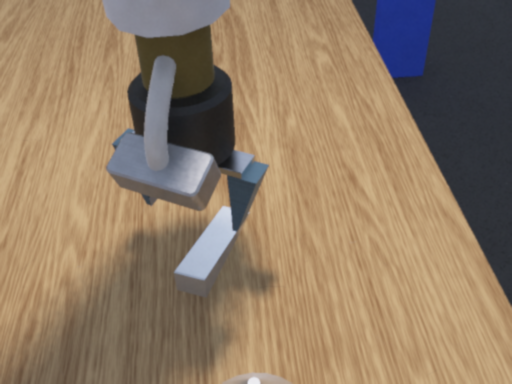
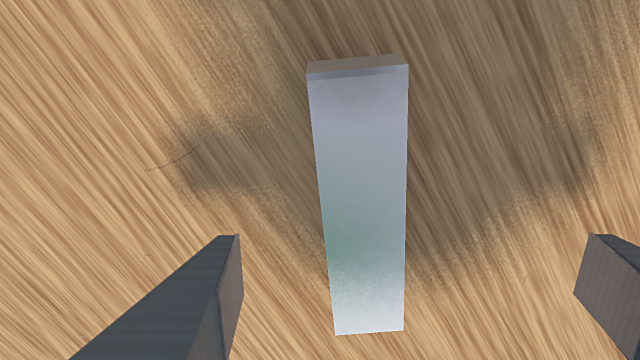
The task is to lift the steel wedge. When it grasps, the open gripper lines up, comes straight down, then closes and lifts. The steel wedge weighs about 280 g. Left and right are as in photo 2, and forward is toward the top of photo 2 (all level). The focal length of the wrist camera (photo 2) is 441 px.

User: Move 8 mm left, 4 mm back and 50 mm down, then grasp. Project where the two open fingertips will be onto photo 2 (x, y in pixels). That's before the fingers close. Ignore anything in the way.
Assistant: (242, 189) and (470, 189)

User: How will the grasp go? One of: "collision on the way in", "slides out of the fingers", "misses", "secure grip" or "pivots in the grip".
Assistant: secure grip

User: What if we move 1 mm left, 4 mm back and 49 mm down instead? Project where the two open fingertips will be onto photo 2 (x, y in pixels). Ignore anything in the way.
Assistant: (262, 189) and (492, 188)

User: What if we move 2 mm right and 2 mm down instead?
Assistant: (250, 260) and (583, 259)

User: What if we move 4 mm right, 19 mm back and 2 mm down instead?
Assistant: (266, 326) and (575, 325)
